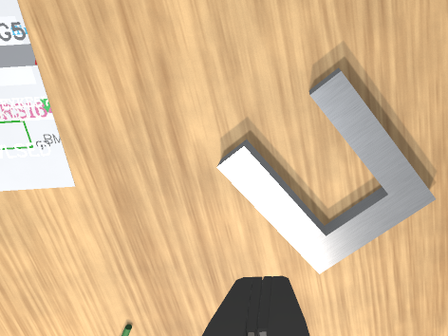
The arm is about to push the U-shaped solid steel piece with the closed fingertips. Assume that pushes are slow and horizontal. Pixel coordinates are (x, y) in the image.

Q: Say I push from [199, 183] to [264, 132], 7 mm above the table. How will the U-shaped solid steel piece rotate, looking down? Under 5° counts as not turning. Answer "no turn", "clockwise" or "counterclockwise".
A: clockwise
